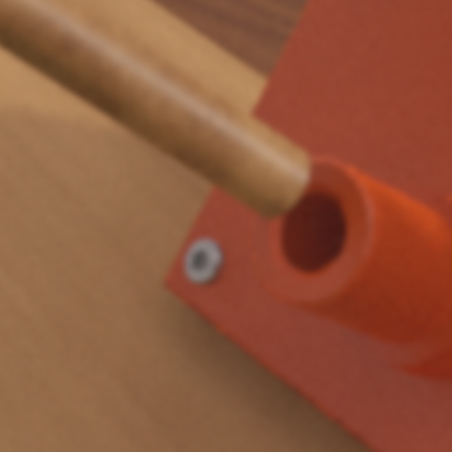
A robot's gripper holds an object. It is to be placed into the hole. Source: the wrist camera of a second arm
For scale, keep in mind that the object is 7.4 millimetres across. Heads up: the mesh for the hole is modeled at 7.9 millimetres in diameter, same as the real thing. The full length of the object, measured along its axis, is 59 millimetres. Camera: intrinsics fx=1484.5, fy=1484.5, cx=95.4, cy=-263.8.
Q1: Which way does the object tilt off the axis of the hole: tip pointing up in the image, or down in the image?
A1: down

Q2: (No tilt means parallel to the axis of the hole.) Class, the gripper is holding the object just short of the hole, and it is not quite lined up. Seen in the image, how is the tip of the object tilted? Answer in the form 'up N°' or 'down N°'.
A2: down 7°

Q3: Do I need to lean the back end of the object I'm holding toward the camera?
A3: Yes.

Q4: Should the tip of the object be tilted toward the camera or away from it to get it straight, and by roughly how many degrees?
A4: Away from the camera, 23°
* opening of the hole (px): (308, 229)
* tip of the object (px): (284, 184)
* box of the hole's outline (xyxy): [275, 189, 342, 271]
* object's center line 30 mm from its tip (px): (35, 22)
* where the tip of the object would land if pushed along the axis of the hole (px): (312, 198)
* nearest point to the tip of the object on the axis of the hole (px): (279, 216)
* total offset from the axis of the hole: 3.0 mm
